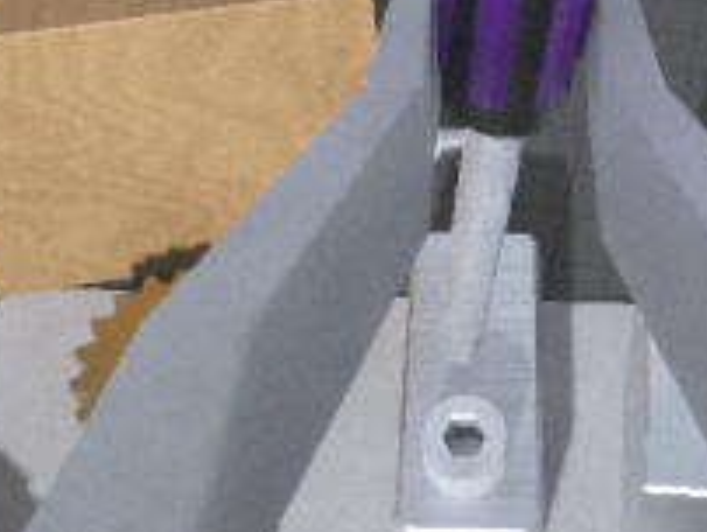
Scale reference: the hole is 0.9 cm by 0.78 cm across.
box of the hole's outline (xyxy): [442, 417, 485, 456]
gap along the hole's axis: 34.3 mm
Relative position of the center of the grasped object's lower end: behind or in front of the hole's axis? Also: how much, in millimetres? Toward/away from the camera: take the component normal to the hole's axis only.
3.1 mm behind
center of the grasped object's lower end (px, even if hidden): (458, 344)
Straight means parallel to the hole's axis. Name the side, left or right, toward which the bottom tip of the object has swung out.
left
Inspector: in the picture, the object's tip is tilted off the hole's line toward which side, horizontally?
Left
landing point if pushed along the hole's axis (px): (464, 421)
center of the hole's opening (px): (464, 436)
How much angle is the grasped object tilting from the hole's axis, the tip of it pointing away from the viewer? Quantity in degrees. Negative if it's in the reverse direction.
3
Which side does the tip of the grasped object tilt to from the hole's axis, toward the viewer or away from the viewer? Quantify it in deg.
3° away
